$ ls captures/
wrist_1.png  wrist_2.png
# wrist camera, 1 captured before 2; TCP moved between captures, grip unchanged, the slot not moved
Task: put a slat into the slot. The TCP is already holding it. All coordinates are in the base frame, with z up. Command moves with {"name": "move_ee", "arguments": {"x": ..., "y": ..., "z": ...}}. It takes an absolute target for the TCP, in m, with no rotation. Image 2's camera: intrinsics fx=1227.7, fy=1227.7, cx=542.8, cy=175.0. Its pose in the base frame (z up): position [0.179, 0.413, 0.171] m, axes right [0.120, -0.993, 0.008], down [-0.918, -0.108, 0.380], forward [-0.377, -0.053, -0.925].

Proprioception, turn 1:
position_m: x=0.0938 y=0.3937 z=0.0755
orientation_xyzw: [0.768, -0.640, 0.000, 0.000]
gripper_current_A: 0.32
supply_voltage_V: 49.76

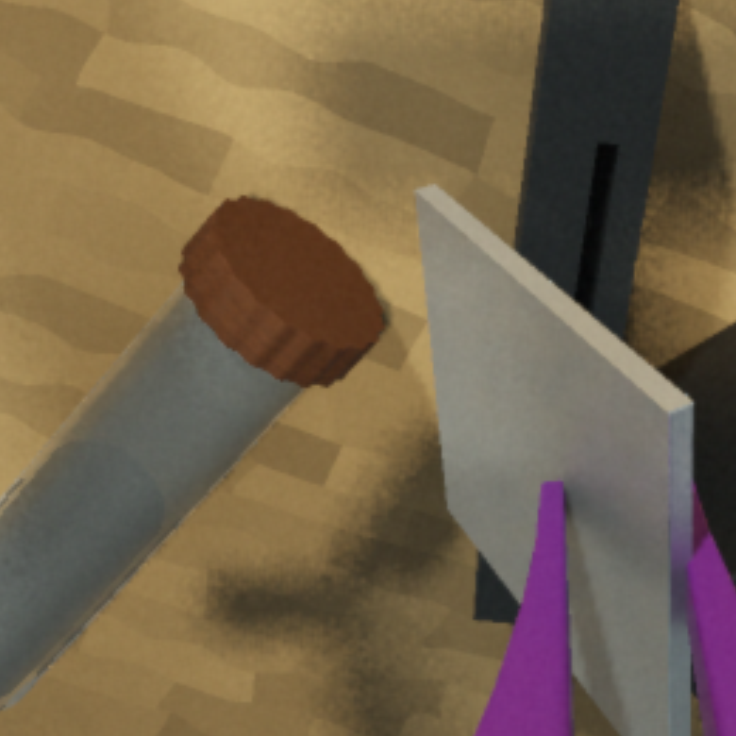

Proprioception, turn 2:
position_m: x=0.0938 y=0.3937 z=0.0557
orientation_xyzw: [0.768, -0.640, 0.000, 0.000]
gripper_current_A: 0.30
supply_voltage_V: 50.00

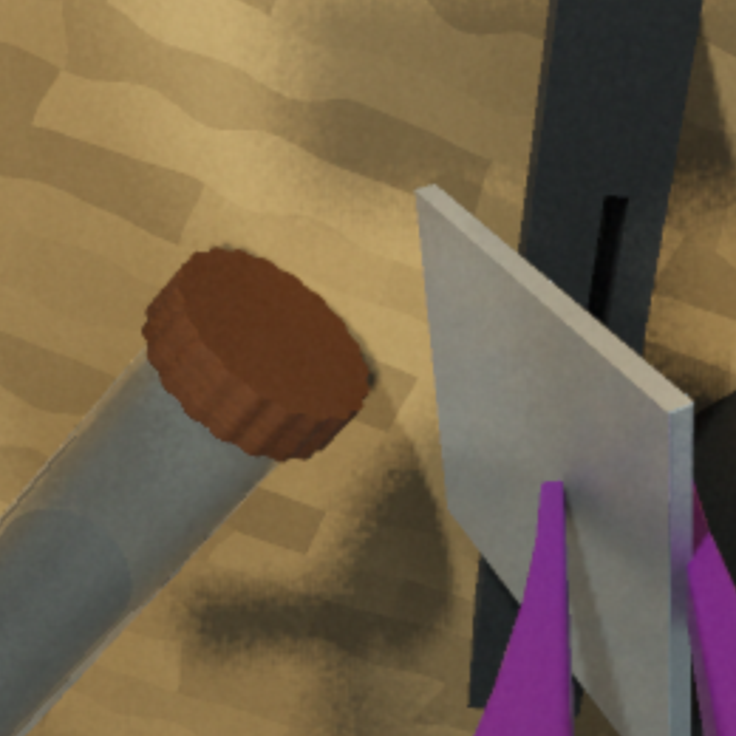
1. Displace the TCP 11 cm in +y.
{"name": "move_ee", "arguments": {"x": 0.0938, "y": 0.5037, "z": 0.0557}}
